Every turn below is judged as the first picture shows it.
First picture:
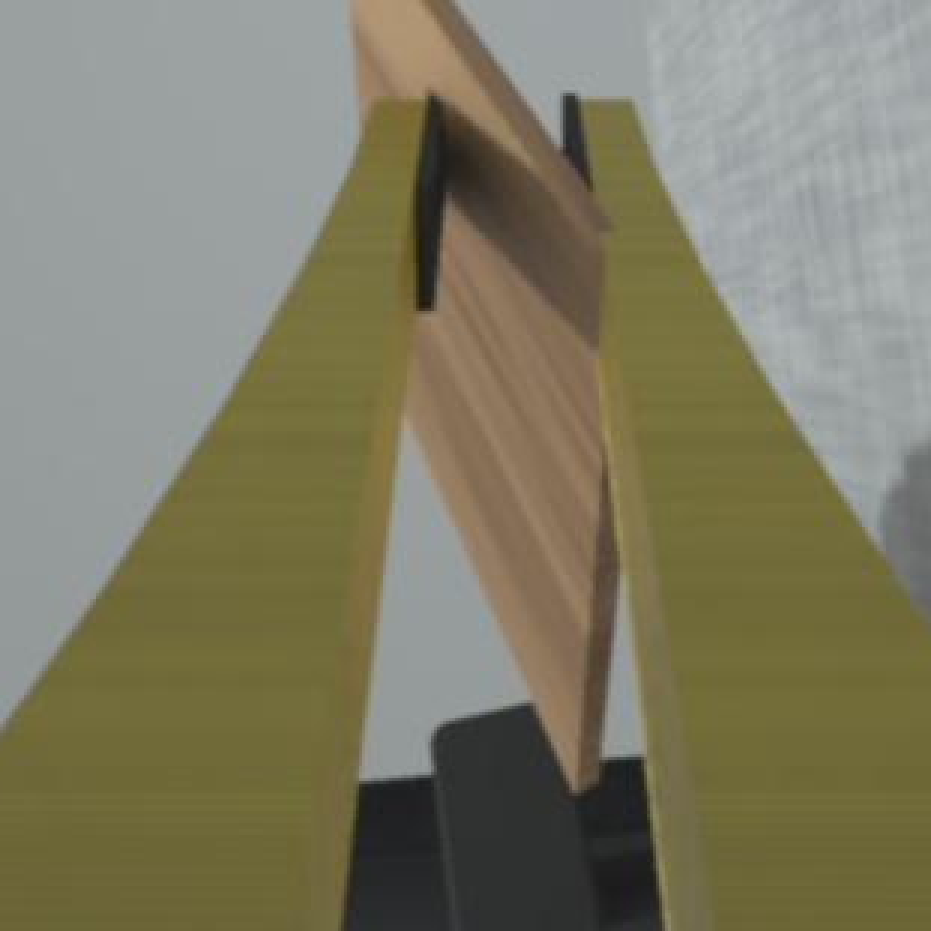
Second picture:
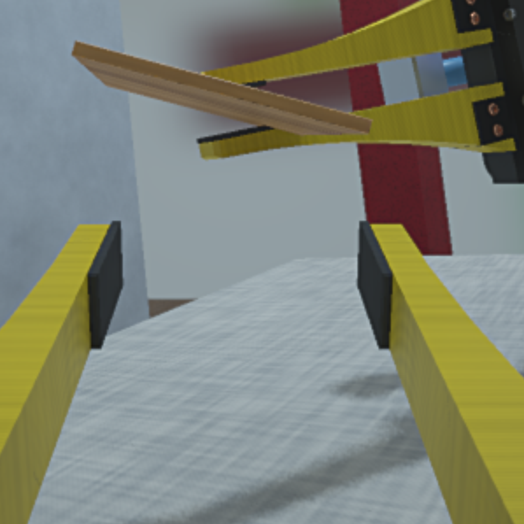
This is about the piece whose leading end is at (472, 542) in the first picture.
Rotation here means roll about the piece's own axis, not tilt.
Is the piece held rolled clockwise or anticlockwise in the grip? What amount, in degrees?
25.6 degrees anticlockwise
